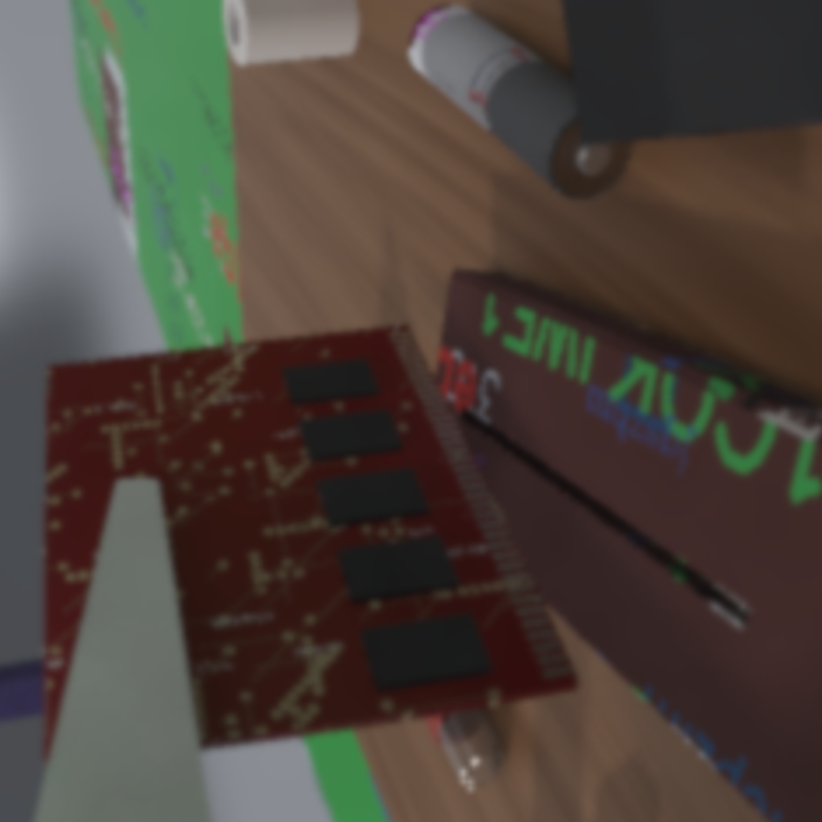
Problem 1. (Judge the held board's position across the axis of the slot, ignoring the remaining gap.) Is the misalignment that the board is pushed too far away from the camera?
Yes

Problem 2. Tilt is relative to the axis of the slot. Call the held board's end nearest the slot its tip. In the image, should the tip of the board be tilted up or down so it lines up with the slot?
down

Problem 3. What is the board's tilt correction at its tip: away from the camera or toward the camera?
The tip needs 10.2° away from the camera.

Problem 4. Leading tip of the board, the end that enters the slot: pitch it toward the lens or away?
Away

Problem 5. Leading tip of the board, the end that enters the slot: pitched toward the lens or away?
Toward the lens

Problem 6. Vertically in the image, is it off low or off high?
High

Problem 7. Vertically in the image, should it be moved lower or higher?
Lower
